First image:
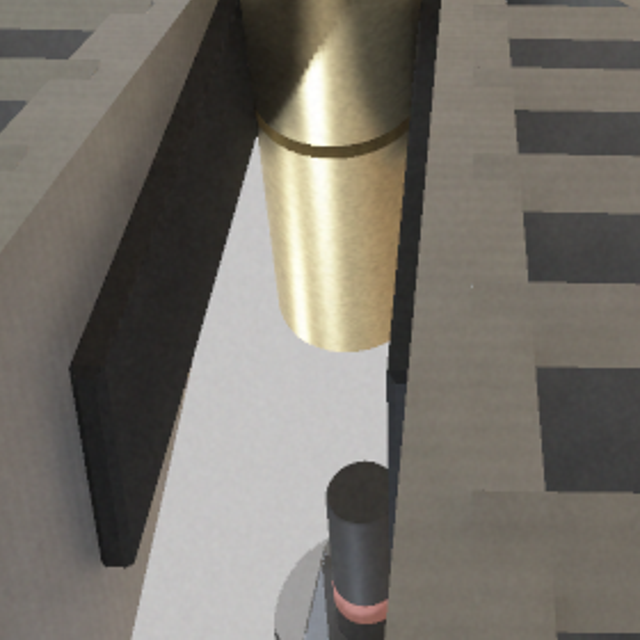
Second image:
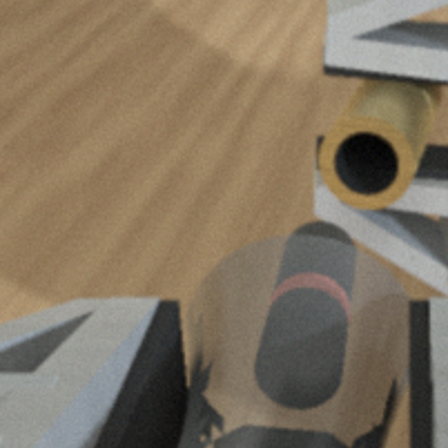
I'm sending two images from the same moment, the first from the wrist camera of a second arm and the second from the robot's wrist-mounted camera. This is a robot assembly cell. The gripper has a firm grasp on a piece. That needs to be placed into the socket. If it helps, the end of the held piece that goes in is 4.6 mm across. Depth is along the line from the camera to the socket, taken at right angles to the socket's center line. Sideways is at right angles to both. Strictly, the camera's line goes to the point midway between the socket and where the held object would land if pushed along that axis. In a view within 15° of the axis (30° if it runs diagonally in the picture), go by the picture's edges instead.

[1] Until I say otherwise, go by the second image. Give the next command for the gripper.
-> Swing the piece's tail end 6° to the left, pivoting on its tip. Then slide it straight in.
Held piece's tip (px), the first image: (362, 491)
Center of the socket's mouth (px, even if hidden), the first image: (351, 289)
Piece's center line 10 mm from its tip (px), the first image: (368, 586)
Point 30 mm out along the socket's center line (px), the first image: (370, 568)
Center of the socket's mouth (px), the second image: (366, 163)
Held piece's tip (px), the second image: (320, 253)
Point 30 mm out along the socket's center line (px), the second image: (286, 319)
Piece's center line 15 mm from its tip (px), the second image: (300, 362)
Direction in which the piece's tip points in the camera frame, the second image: [0.00, -0.45, 0.89]
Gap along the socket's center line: 20.0 mm
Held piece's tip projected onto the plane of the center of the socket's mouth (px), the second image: (367, 162)
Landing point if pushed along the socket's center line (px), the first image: (348, 290)
